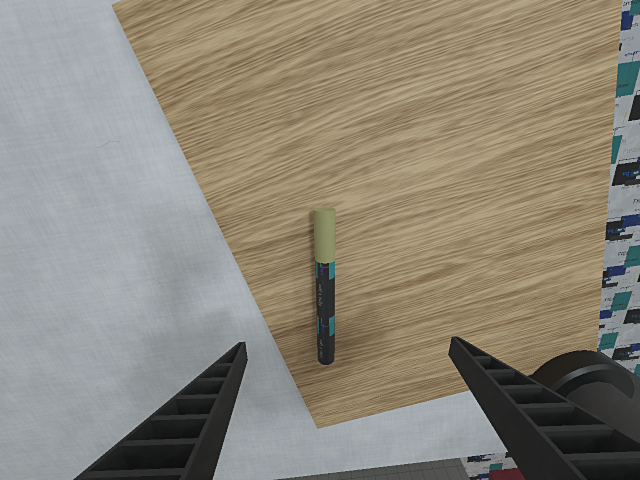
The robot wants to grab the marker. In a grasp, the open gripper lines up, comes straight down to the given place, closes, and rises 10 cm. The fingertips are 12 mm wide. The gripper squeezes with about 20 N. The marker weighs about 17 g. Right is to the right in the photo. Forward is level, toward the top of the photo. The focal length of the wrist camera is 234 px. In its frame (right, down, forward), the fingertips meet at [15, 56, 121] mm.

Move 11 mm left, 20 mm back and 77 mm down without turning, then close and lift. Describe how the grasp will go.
It's held firmly, and lifts cleanly.

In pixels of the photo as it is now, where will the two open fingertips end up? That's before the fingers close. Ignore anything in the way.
[260, 300] and [383, 298]
